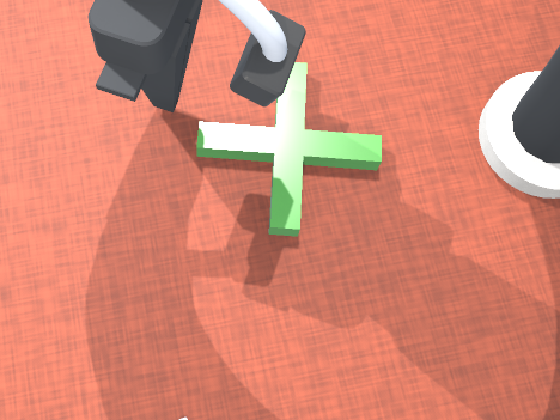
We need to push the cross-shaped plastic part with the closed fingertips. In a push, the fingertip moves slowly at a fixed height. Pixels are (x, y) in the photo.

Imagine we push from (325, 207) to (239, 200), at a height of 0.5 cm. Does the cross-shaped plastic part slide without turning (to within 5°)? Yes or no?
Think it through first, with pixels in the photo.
In the photo, it goes mostly left.
The center of mass is at (288, 146).
The push's line passes below the center of mass.
Pushing left, below the center of mass, turns it clockwise.
Answer: No
